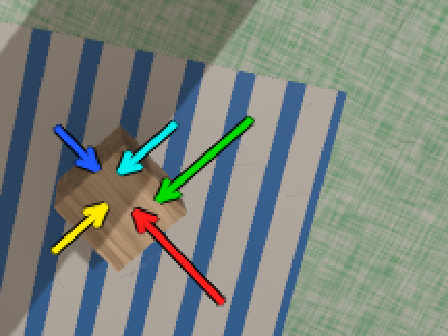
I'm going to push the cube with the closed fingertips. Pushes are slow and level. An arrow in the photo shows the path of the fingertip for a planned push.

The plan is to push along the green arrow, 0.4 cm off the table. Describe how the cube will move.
It slides, and turns clockwise by about 30° (seen from above).
